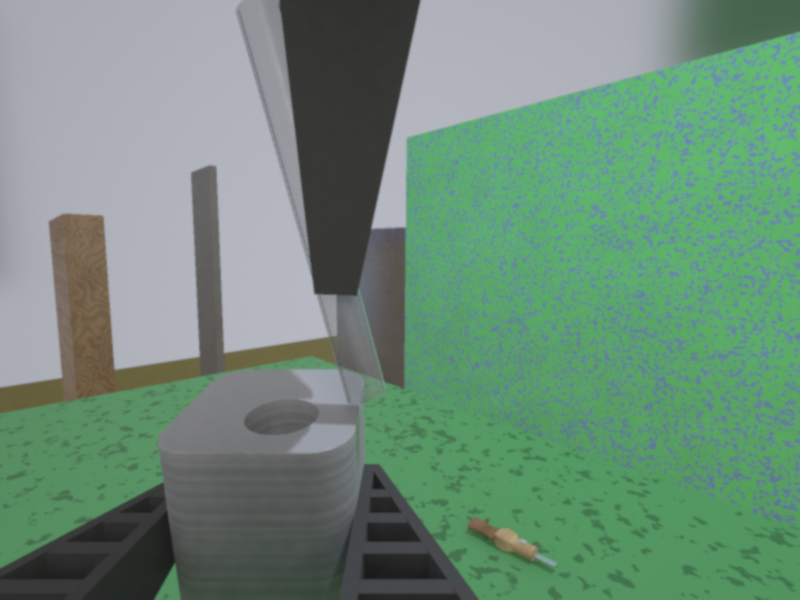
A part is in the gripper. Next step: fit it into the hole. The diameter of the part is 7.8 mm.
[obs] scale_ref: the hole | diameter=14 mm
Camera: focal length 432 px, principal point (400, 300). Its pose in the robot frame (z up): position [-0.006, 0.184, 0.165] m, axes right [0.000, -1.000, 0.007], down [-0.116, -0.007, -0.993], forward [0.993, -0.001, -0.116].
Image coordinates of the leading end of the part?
(366, 395)
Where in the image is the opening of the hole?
(282, 415)
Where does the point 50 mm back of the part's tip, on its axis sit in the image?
(293, 131)
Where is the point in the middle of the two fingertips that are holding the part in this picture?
(334, 285)
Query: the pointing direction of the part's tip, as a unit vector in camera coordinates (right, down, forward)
[0.25, 0.96, 0.14]
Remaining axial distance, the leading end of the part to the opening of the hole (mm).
4 mm
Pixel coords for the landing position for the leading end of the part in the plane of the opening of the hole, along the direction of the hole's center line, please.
(367, 414)
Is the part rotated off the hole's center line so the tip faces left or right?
right
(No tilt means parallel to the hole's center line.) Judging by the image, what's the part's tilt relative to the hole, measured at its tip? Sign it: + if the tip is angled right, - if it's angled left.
13°
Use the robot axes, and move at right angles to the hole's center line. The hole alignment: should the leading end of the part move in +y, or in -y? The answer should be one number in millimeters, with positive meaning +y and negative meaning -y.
16
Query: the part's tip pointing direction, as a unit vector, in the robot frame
[0.03, -0.25, -0.97]
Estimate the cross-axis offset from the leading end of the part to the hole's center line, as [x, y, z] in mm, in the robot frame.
[-0.6, 16.2, -0.2]
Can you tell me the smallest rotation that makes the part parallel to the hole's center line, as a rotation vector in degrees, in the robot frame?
[14, -5, 2]
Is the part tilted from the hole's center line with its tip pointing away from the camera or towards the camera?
towards
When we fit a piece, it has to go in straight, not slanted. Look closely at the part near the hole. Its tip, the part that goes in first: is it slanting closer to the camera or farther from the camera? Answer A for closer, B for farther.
A
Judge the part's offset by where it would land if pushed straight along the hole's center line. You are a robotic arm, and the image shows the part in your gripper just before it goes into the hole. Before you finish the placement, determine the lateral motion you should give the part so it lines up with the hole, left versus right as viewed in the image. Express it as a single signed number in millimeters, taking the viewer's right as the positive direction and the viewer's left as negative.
-16 mm
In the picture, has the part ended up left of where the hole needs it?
No
